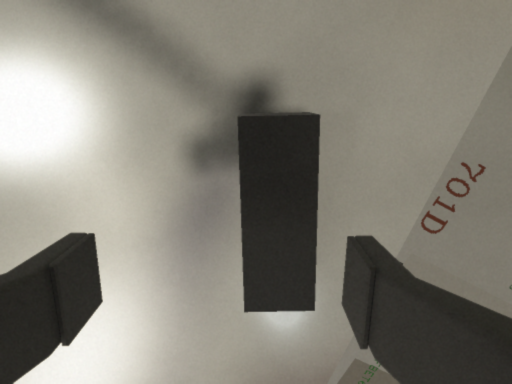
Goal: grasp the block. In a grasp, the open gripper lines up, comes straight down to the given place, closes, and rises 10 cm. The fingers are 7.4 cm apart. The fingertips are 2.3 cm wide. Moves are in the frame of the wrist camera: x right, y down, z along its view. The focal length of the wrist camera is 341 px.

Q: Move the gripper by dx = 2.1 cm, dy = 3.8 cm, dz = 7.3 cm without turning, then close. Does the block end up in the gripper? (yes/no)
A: no

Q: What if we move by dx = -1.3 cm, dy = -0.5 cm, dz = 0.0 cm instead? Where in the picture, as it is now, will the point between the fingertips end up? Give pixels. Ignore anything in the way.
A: (179, 253)

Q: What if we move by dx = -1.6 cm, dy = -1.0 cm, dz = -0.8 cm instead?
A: (161, 238)

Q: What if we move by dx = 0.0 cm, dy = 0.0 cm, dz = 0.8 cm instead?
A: (224, 263)
